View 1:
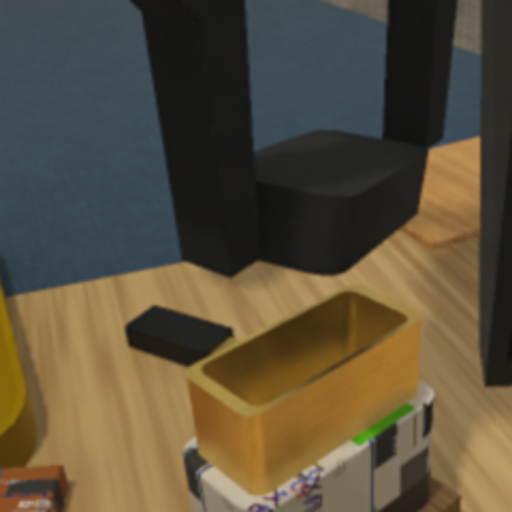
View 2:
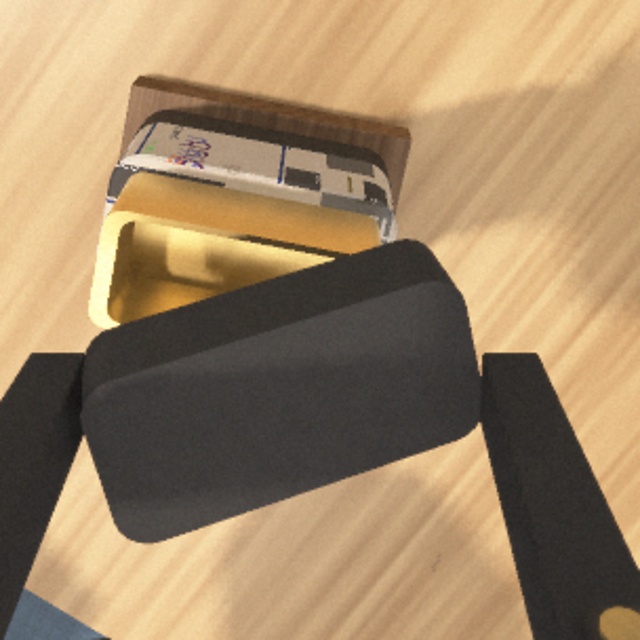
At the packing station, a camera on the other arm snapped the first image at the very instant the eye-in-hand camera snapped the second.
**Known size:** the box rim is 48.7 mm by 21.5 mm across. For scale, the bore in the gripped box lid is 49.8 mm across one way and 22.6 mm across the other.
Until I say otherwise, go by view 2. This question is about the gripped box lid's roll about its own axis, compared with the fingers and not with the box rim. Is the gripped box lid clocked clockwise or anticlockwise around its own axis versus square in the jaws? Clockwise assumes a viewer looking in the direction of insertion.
anticlockwise
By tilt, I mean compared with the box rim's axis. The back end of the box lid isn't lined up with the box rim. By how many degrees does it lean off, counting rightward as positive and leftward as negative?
+12°
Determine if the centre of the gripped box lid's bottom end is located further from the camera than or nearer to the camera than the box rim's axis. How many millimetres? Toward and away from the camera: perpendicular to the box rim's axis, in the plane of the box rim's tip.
nearer, 1.7 mm
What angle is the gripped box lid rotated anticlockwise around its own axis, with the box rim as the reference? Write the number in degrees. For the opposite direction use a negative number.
24
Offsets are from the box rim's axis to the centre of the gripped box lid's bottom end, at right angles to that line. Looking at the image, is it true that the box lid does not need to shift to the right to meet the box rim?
Yes
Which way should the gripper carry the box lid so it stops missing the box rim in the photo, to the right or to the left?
It should carry it to the left.
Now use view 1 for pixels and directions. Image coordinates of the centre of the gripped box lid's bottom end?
(323, 226)
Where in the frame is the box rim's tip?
(307, 342)
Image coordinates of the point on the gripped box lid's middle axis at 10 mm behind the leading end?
(330, 175)
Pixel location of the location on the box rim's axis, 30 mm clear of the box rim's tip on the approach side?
(299, 205)
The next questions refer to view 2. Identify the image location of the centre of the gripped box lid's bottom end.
(276, 357)
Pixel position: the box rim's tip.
(236, 293)
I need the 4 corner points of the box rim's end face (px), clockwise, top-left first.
(105, 207), (389, 261), (363, 376), (85, 324)
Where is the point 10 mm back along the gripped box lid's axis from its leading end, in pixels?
(288, 397)
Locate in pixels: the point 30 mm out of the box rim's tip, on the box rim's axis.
(217, 389)
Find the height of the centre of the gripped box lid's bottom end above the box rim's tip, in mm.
22.5 mm
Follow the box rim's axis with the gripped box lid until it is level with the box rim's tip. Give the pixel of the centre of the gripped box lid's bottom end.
(283, 290)
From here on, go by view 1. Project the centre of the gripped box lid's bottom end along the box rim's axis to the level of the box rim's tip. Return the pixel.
(327, 324)
